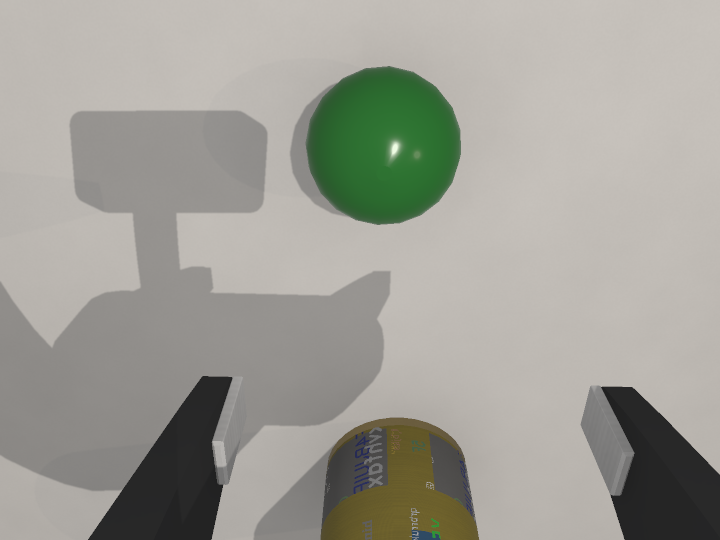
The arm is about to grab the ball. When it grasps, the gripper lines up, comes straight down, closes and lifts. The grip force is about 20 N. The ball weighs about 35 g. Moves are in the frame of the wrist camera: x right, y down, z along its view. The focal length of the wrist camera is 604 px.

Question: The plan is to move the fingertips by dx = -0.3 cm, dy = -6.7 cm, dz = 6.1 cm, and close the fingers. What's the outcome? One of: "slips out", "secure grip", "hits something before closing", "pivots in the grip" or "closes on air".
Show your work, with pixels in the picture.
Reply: Open fingertips: (275, 111) and (491, 116)
Their height above the table: 3.9 cm
Way in: clear.
The fingers overlap it by 0.6 cm from their tips.
They meet a corner or a slope.
That's too steep for friction to hold.
Answer: slips out

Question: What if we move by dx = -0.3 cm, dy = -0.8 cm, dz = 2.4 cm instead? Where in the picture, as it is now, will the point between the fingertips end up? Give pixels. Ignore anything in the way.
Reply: (392, 340)
